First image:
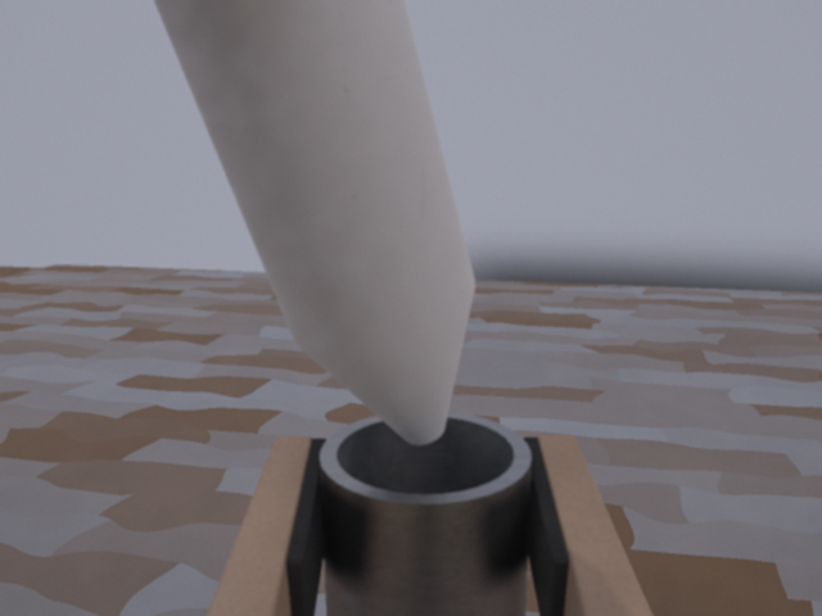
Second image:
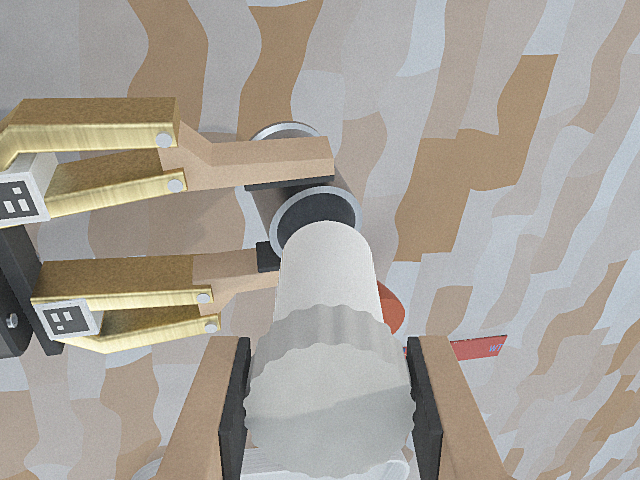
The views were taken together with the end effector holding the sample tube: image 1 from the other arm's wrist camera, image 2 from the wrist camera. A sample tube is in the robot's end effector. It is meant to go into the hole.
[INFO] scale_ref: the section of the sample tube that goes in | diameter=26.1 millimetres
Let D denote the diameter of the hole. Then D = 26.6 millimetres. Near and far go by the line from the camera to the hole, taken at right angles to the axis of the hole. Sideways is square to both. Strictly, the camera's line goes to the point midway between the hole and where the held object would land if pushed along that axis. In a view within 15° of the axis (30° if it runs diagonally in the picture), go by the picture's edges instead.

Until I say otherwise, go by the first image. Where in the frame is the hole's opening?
(425, 450)
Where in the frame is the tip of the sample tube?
(424, 430)
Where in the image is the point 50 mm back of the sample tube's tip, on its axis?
(321, 118)
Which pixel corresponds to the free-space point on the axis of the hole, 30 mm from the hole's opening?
(424, 254)
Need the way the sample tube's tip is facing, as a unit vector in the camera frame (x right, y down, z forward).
[0.25, 0.83, 0.50]
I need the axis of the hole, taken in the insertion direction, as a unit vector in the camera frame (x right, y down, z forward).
[0.01, 0.97, 0.26]
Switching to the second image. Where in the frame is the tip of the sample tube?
(326, 229)
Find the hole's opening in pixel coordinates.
(316, 227)
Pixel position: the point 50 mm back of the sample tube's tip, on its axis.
(327, 312)
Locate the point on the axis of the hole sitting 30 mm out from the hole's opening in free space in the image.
(346, 288)
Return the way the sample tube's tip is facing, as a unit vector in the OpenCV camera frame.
[0.00, -0.42, 0.91]
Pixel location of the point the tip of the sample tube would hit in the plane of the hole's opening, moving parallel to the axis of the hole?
(324, 225)
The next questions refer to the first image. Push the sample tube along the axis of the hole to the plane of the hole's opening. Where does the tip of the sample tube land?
(424, 443)
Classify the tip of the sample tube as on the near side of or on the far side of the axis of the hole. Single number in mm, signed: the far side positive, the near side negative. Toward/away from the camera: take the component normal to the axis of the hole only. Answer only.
2.5
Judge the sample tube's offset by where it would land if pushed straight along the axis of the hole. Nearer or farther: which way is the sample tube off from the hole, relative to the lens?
Farther
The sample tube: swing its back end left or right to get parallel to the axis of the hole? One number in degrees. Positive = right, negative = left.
14
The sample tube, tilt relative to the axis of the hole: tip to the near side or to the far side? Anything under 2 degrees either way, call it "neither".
far side
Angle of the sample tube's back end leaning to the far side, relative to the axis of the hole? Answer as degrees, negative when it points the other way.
-16
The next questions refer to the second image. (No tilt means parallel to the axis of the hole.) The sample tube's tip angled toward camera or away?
away
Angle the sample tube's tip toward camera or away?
toward
